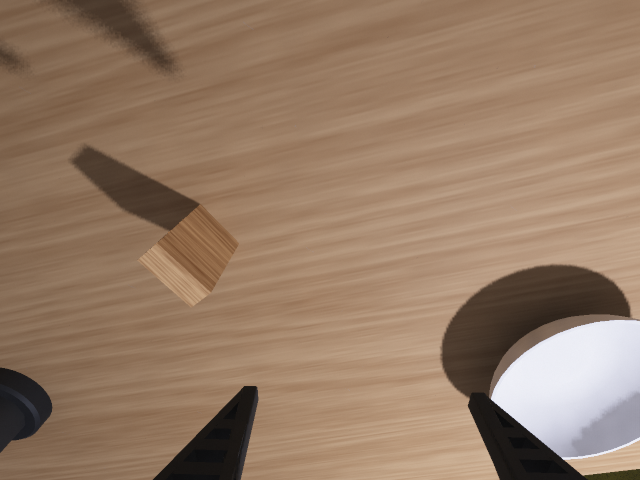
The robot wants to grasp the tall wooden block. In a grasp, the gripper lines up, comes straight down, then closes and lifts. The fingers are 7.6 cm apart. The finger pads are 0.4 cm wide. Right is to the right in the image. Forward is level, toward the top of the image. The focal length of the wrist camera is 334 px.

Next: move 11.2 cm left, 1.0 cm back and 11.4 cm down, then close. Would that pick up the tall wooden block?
Yes

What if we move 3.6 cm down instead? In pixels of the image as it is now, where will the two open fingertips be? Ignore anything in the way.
(273, 327) and (438, 332)

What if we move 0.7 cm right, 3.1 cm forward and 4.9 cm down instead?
(289, 256) and (455, 260)

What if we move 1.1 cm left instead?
(228, 392) and (439, 398)

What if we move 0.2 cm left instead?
(254, 392) and (464, 398)
